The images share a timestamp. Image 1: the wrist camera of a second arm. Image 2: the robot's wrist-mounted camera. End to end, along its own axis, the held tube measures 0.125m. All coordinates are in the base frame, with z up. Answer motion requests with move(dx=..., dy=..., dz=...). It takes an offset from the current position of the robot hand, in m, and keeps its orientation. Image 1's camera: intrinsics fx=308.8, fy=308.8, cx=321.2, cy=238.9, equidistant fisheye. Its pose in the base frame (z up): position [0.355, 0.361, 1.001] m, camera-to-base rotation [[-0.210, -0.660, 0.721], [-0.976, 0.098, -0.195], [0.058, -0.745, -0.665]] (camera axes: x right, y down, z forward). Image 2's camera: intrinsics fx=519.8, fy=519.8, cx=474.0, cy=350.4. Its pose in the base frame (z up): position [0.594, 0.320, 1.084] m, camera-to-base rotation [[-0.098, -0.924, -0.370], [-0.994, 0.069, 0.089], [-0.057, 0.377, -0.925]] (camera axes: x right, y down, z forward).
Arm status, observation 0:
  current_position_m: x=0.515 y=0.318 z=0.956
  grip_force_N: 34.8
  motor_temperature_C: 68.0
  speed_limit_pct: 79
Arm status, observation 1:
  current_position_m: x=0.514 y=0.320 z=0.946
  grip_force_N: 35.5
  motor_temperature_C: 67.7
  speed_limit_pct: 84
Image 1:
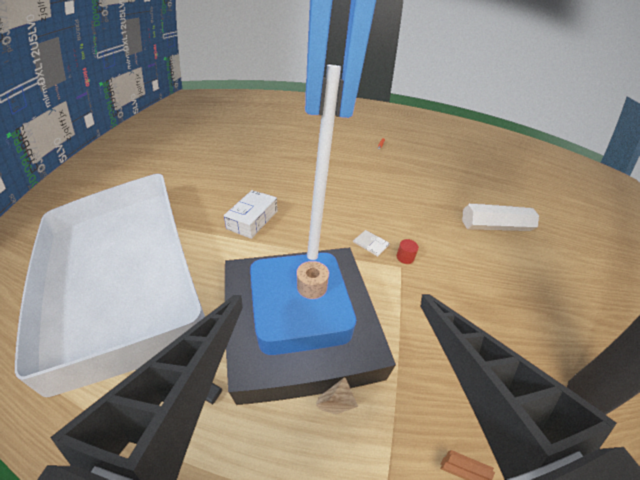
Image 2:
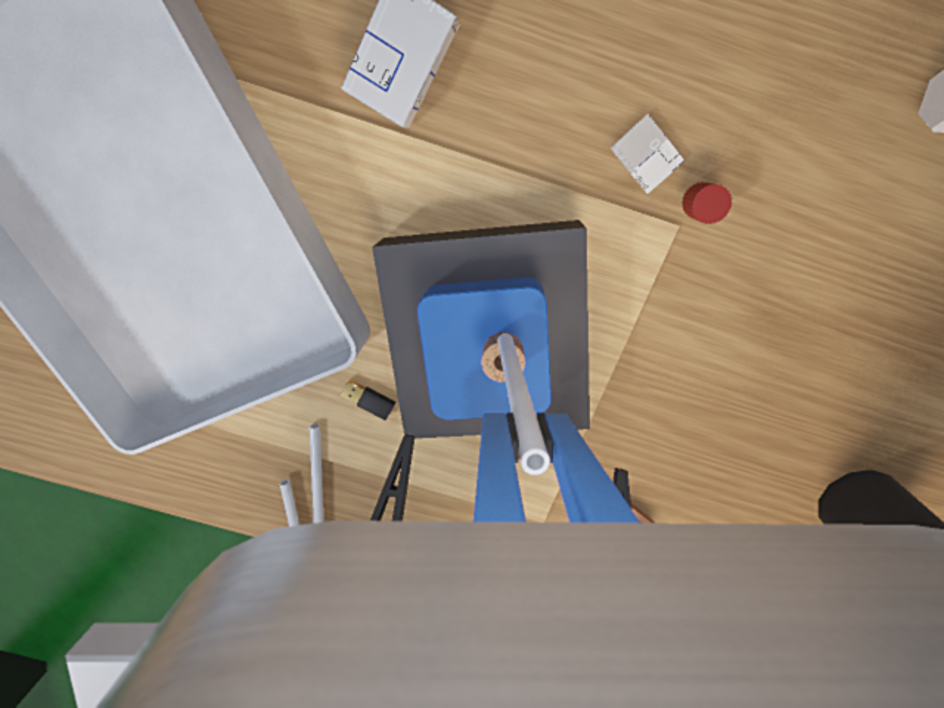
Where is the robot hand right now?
x=0.514 y=0.320 z=0.946
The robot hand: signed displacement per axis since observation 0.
x=-0.001 y=0.002 z=-0.010
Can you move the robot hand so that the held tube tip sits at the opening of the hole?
move(dx=-0.013, dy=0.002, dz=-0.003)
